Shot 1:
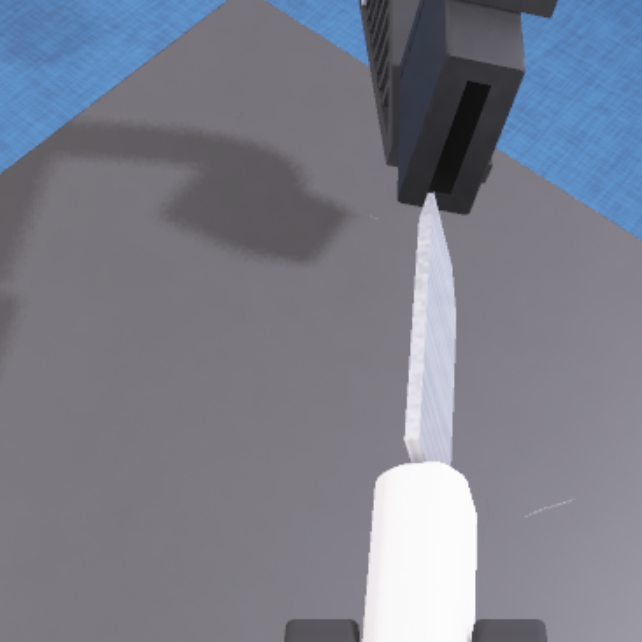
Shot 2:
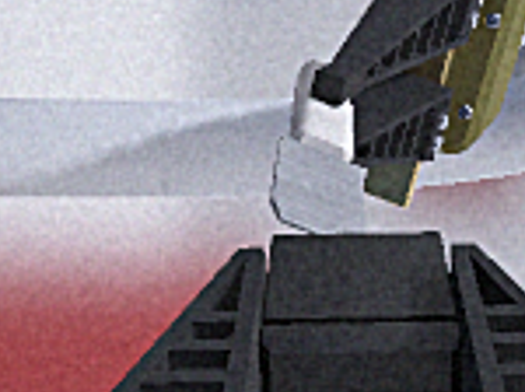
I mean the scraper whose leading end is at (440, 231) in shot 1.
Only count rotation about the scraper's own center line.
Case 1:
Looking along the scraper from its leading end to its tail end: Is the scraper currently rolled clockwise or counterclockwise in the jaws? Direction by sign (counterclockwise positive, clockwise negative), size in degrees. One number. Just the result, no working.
-11
